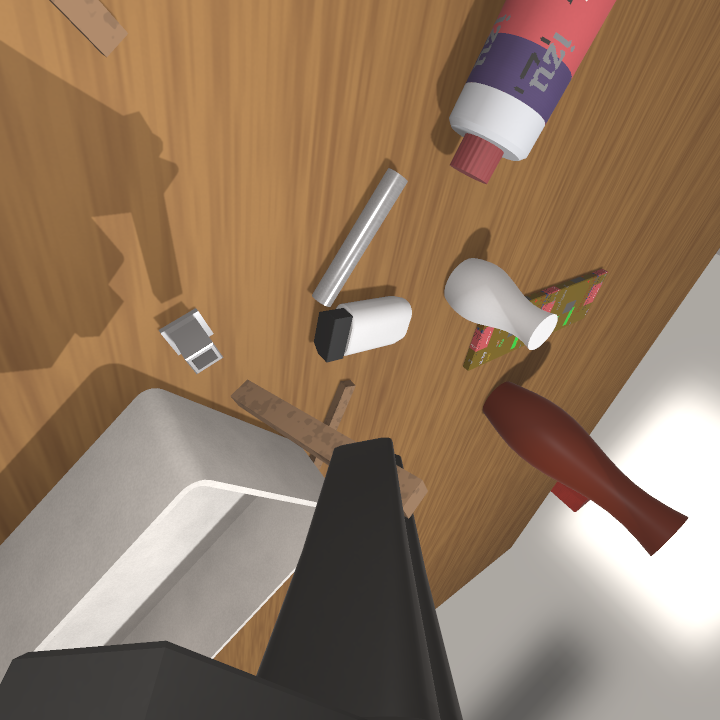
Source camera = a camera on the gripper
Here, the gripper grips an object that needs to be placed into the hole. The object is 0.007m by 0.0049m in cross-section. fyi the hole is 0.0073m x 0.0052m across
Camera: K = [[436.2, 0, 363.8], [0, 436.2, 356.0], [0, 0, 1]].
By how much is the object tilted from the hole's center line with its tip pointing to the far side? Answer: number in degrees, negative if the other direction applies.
+12
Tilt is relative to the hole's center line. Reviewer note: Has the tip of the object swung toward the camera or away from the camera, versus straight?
The tip has swung 12° away from the camera.
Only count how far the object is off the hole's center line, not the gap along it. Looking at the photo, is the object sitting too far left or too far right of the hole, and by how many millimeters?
Too far right, 3.8 mm
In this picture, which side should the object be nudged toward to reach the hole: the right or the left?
It should be nudged toward the left.
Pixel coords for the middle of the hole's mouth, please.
(205, 359)
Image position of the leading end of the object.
(243, 392)
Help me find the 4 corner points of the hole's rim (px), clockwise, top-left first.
(191, 360), (211, 348), (218, 357), (198, 370)
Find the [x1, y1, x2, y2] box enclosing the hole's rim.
[191, 348, 218, 370]
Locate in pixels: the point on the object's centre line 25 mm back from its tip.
(293, 424)
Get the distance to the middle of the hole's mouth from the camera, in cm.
15.1 cm
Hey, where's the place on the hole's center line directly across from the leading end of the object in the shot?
(231, 399)
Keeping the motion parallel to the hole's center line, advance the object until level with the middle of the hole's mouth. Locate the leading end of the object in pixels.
(215, 353)
